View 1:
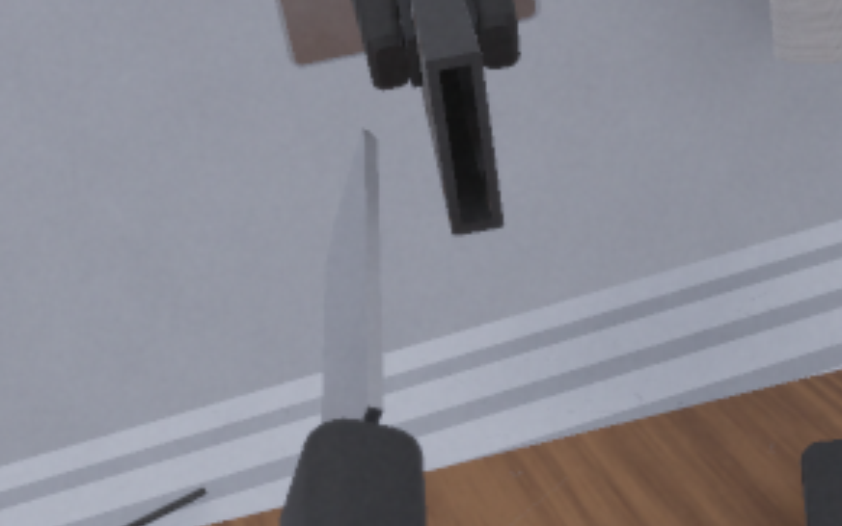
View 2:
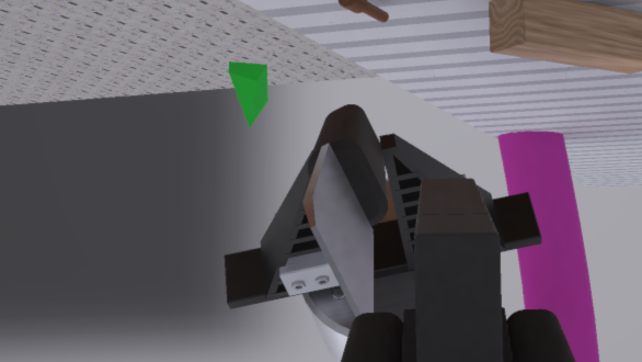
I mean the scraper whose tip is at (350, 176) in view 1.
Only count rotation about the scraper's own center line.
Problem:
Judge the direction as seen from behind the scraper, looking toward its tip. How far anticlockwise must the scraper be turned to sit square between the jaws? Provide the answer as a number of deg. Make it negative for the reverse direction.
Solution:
15
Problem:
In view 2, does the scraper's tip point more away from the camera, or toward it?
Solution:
Toward
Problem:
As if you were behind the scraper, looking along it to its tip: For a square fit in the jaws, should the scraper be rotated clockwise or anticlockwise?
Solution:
Anticlockwise
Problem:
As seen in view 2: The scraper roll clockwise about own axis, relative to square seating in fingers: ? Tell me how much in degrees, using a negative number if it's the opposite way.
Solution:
-15
